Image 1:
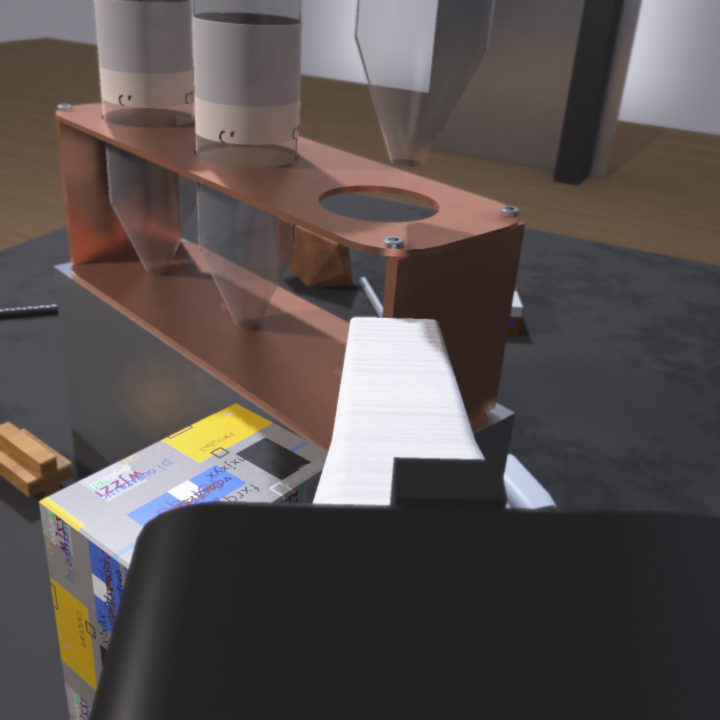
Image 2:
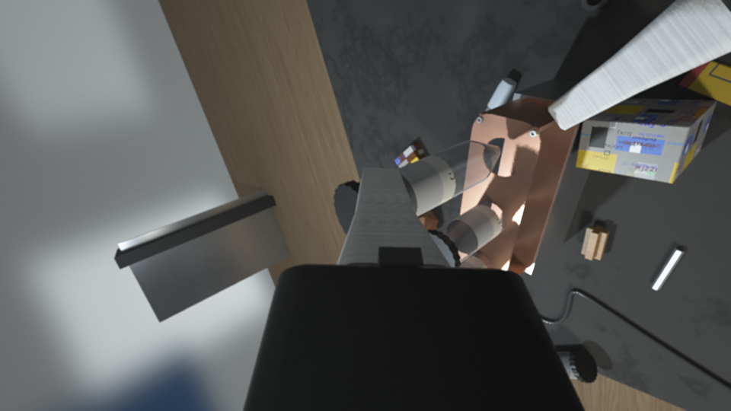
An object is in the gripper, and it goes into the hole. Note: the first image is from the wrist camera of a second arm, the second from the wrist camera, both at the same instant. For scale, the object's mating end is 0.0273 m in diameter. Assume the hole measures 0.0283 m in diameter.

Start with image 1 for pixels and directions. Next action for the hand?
Move the object 5 mm left and 8 mm away from the camera. Then slide it straight in.
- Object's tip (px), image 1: (406, 162)
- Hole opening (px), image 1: (379, 202)
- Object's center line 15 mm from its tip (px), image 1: (415, 91)
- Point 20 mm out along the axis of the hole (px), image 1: (385, 114)
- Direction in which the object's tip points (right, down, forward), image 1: [-0.09, 0.89, 0.44]
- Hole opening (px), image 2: (501, 157)
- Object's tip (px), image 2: (496, 151)
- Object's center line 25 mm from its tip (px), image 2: (471, 162)
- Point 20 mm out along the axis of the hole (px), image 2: (484, 166)
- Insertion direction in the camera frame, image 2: [0.77, -0.38, 0.51]
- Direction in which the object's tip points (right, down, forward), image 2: [0.79, -0.36, 0.49]
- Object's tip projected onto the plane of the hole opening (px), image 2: (505, 145)
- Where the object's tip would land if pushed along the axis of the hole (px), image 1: (402, 214)
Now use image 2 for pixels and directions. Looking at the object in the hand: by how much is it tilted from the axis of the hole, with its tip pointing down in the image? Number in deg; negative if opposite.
1
